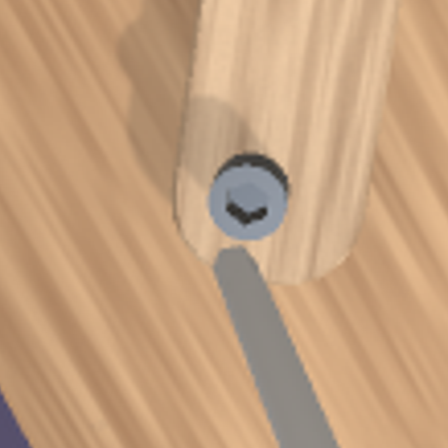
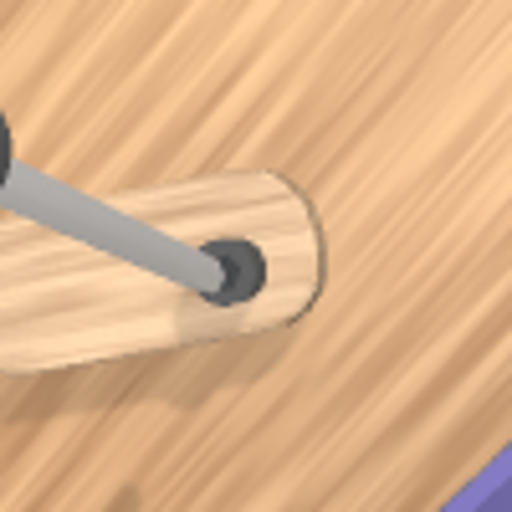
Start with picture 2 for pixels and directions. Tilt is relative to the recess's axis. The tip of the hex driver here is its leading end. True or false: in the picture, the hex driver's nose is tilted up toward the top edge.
False

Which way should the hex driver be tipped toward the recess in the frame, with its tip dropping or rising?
rising

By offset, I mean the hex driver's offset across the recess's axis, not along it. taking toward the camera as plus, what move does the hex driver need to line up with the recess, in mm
-2.9 mm

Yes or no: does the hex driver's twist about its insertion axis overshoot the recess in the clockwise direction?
Yes
